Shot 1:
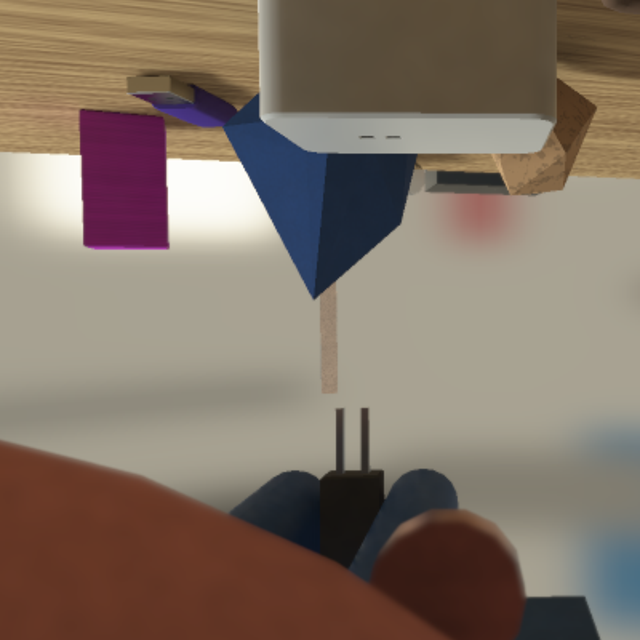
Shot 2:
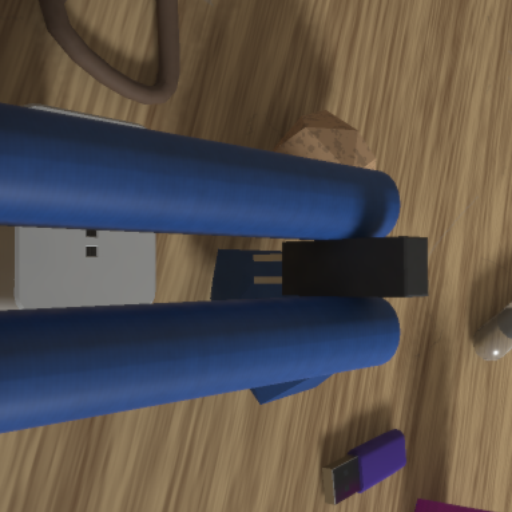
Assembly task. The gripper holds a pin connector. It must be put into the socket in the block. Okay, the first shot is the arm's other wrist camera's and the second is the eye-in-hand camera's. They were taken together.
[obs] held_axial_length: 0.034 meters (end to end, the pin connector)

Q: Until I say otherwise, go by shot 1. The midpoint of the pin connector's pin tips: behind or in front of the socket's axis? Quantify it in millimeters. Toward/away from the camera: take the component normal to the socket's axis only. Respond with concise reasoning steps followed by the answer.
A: Shot 1: leading end at (352, 407), socket at (380, 137)
Shot 2: leading end at (256, 269), socket at (91, 241)
Let g be the gap along the axis, d the offset away from shot 1's camera, and s the offset to the right in shot 1
s ≈ -4.2 mm
In shot 1 it looks 37.0 mm out along the axis: 0.98 g + 0.2 d = 37.0
In shot 2 it looks 21.0 mm out along the axis: 0.5 g + 0.84 d + 0.21 s = 21.0
Solving: g = 36.9 mm, d = 4.1 mm
Answer: behind, 4.1 mm
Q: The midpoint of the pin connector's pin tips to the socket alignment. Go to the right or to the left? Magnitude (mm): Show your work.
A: Leading end at (352, 407), socket at (380, 137)
Gap along the axis ≈ 36.9 mm
Pushed straight in, it lands at (348, 142)
Its miss has a component of 31.7 px to the left
Scale that way ≈ 7.56 px/mm
Offset = 31.7 / 7.56 = 4.2 mm
Answer: right, 4.2 mm
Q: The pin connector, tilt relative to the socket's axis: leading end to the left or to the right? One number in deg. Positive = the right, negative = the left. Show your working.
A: Leading end at (352, 407)
20 mm back along its center line: (353, 552)
If it were straight, that would be at (354, 547)
The difference has a component of 1.1 px to the left
At about 7.32 px/mm, that's 1.1 / 7.32 = 0.2 mm
Its tail end leans asin(0.2 / 20) = 1° that way, so its leading end points to the right
Answer: +1
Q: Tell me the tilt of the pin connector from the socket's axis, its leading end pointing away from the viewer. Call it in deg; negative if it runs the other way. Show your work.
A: If it were straight, the pin connector would be seen about 102° from end-on
It's seen about 96° from end-on
Its tail end leans 102 - 96 = 6° toward the viewer, so its leading end points away from the viewer
Answer: +6
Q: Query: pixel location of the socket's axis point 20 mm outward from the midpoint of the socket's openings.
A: (382, 288)
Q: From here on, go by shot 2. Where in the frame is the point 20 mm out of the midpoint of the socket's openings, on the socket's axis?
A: (165, 239)
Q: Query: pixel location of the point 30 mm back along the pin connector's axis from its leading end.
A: (394, 267)
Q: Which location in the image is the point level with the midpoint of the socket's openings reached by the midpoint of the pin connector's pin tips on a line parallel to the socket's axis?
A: (112, 268)
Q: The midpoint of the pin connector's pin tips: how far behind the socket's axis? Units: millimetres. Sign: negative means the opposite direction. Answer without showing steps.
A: +3.3
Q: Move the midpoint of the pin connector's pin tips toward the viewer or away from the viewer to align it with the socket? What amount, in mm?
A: toward, 3.3 mm
